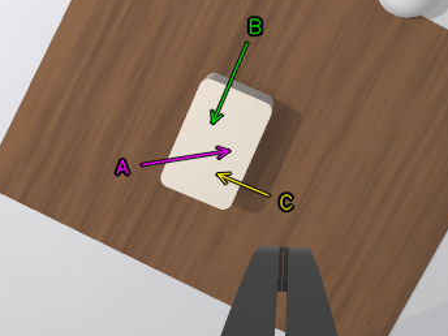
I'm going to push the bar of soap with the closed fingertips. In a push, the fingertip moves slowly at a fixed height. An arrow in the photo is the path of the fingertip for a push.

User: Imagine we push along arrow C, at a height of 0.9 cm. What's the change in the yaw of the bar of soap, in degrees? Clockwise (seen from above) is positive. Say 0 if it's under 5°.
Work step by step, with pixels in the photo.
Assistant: The push goes from (268, 195) to (218, 174).
In the photo, it goes mostly left.
The center of mass is at (218, 139).
The push's line passes below the center of mass.
Pushing left, below the center of mass, turns it clockwise.
Answer: 25
